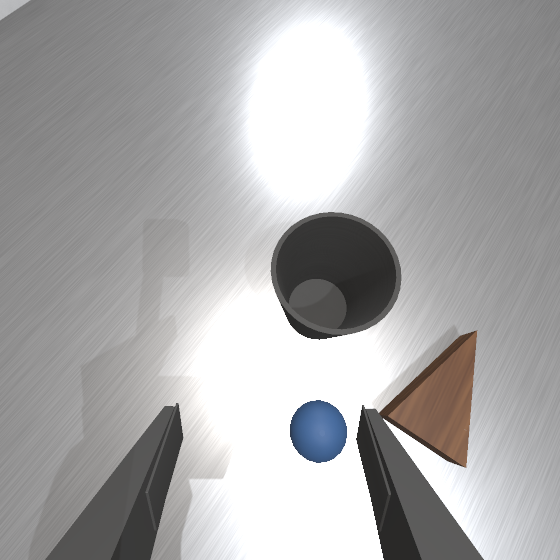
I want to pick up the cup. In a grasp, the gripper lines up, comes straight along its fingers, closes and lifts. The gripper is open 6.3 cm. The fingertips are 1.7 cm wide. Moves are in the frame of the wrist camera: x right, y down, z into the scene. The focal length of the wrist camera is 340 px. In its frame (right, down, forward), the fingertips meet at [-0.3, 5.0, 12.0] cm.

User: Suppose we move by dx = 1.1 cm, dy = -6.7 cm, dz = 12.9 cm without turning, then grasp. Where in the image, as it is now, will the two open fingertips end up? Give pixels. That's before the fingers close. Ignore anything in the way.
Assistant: [247, 255] and [333, 257]

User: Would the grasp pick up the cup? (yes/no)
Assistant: yes
